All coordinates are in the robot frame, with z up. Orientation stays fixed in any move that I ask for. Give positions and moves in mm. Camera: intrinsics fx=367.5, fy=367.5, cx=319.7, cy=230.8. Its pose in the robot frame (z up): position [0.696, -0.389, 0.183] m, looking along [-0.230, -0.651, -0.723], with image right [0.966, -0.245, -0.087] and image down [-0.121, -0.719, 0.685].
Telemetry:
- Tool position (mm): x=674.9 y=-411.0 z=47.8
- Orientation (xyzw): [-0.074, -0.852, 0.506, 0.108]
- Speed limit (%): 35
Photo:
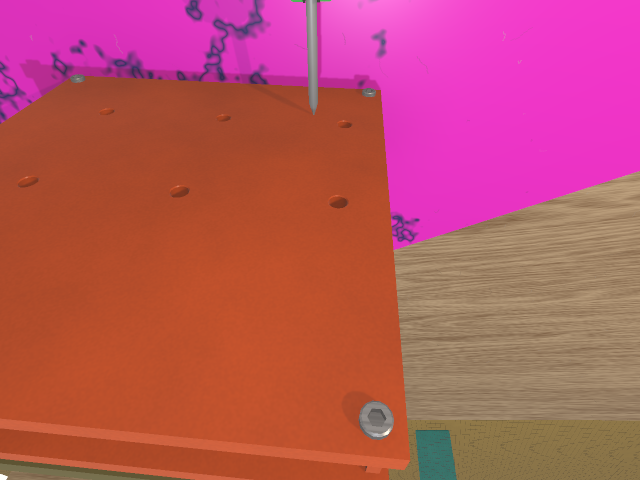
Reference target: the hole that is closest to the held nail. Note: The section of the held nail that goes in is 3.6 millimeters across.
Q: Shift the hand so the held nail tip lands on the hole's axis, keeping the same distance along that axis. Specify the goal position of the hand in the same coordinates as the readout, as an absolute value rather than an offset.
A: x=687.1 y=-414.3 z=54.3
